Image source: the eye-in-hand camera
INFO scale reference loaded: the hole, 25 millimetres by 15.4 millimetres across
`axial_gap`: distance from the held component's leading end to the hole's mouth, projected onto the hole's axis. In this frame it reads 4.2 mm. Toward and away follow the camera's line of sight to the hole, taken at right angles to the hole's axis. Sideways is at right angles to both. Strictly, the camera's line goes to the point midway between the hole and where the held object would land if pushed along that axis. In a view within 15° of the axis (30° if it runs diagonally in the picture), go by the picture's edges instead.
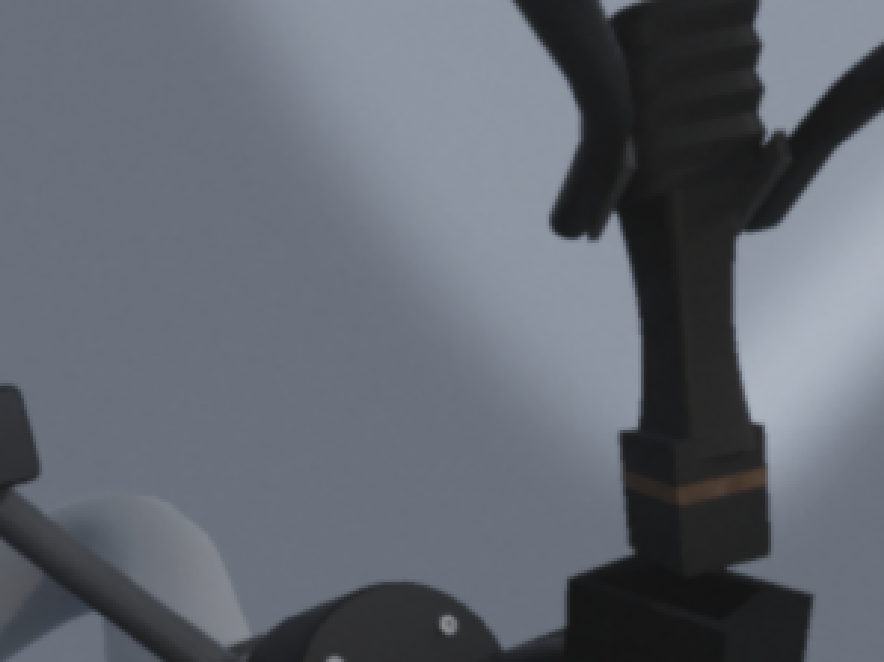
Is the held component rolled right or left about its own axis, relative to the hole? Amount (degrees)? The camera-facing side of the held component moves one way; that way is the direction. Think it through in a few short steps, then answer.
Across its leading end, its midline runs from [656, 563] to [744, 547]
Matched to the hole, that would run from [671, 566] to [728, 544]
So it's rolled about 31° left
Answer: left, 31°
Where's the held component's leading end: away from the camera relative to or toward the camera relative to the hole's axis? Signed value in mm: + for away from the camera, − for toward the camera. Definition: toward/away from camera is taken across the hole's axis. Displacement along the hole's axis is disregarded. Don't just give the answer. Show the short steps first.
Leading end at [700, 555], hole at [684, 586]
Gap along the axis ≈ 4.2 mm
Pushed straight in, it lands at [698, 579]
Its miss has a component of 7.5 px away from the camera
Scale that way ≈ 2.26 px/mm
Offset = 7.5 / 2.26 = 3.3 mm
Answer: 3.3
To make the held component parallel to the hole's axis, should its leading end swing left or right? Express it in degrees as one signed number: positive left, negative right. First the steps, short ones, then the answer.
Leading end at [700, 555]
50 mm back along its center line: [678, 235]
If it were straight, that would be at [731, 229]
The difference has a component of 53.1 px left
At about 7.38 px/mm, that's 53.1 / 7.38 = 7.2 mm
Its rear end leans asin(7.2 / 50) = 8° that way, so its leading end points right
Answer: 8
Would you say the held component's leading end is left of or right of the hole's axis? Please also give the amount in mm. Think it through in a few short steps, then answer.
Leading end at [700, 555], hole at [684, 586]
Gap along the axis ≈ 4.2 mm
Pushed straight in, it lands at [698, 579]
Its miss has a component of 13.1 px right
Scale that way ≈ 6.58 px/mm
Offset = 13.1 / 6.58 = 2.0 mm
Answer: right, 2.0 mm
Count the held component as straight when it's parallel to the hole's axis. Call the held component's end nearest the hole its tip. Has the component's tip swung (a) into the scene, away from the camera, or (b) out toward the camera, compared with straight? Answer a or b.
b
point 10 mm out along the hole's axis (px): [689, 528]
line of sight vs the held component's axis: 76°
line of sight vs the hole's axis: 68°
